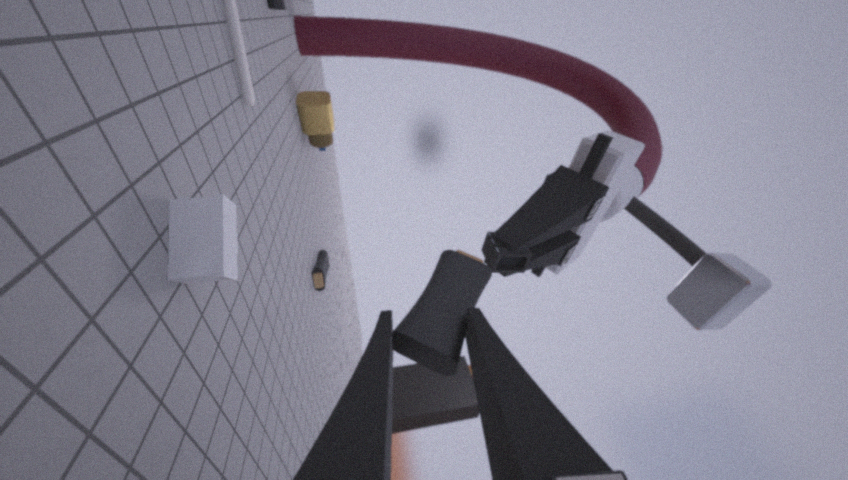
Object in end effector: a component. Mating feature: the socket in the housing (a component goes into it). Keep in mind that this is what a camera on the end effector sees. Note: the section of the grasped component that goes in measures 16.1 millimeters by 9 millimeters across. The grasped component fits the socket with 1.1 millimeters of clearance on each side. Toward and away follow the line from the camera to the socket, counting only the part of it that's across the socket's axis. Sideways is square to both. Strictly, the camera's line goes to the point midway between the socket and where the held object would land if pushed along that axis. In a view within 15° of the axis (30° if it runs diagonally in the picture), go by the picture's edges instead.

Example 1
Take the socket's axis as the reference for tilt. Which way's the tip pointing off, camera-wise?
Away from the camera.
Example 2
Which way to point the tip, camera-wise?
Toward the camera.
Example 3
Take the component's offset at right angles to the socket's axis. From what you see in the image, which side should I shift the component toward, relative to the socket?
The right
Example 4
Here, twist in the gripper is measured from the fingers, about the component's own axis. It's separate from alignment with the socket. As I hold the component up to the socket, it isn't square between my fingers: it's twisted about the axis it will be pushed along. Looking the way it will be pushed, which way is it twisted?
Clockwise
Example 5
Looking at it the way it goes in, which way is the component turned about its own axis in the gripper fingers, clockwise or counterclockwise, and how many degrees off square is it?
13° clockwise
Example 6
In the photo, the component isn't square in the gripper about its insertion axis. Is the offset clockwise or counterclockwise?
Clockwise
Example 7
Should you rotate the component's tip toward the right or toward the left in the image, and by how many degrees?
Toward the left, 24°
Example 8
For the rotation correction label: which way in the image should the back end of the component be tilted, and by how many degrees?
Right, 24°
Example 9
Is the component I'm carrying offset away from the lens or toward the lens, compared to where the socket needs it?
It's offset toward the lens.
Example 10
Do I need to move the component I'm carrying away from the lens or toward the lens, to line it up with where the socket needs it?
I need to move it away from the lens.
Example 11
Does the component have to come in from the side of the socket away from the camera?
No
